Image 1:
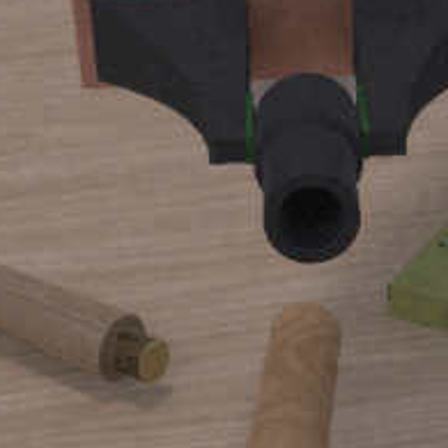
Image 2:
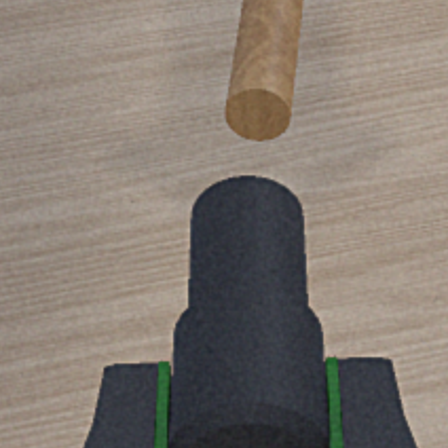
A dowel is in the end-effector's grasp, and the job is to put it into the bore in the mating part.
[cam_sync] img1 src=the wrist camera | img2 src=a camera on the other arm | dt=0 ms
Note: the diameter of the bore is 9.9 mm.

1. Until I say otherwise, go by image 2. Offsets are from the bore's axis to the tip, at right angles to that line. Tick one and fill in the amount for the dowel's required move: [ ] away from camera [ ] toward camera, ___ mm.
Toward camera, 4.1 mm

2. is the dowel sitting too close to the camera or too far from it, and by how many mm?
too far from the camera, 4.1 mm

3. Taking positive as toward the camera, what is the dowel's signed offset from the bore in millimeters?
-4.1 mm

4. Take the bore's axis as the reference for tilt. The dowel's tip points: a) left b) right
a

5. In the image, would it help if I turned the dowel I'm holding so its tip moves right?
Yes

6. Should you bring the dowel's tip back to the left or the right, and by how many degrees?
The right, 5.6°

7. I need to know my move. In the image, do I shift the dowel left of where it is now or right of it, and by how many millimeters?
Left of it, 1.6 mm

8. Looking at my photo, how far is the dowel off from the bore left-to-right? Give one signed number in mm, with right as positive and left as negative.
+1.6 mm

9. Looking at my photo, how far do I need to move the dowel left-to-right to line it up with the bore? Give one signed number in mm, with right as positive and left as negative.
-1.6 mm
